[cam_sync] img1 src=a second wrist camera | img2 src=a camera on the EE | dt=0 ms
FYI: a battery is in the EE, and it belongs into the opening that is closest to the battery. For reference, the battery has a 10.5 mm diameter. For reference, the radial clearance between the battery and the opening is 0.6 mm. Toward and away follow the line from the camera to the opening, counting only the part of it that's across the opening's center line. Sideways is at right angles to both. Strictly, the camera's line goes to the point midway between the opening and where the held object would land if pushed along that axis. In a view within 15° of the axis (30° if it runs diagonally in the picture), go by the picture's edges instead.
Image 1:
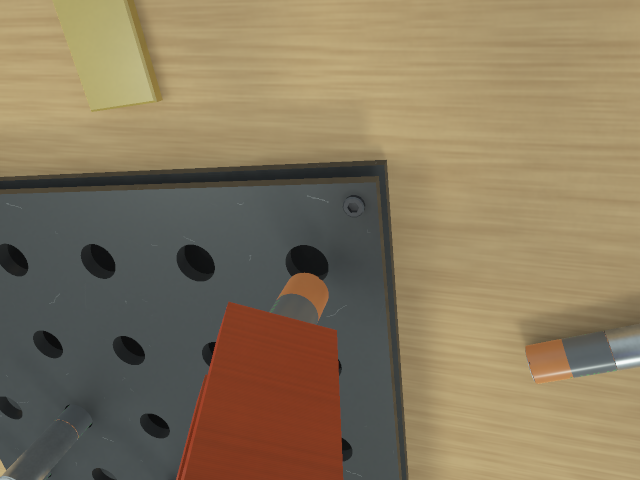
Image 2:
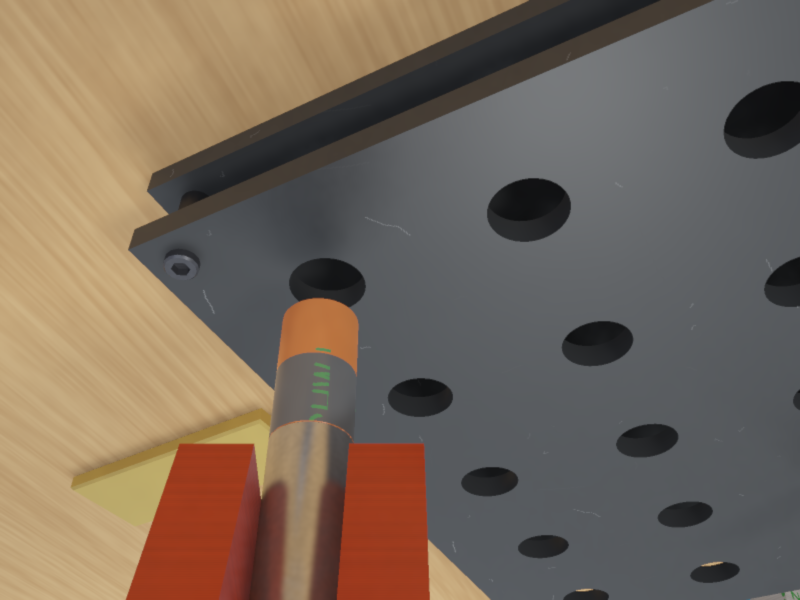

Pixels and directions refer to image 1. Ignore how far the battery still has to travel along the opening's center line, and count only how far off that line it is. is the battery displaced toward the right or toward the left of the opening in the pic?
toward the right
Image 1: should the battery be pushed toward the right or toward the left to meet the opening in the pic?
toward the left
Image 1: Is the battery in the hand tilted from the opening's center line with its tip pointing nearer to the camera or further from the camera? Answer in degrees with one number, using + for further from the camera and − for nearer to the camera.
0
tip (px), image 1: (307, 291)
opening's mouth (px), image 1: (306, 265)
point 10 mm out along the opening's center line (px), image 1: (295, 284)
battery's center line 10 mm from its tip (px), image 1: (295, 314)
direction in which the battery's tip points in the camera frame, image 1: [0.26, -0.43, 0.86]
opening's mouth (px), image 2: (327, 285)
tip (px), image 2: (320, 322)
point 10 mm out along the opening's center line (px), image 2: (323, 335)
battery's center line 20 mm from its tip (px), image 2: (311, 444)
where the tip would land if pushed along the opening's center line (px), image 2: (324, 269)
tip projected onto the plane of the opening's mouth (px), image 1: (319, 270)
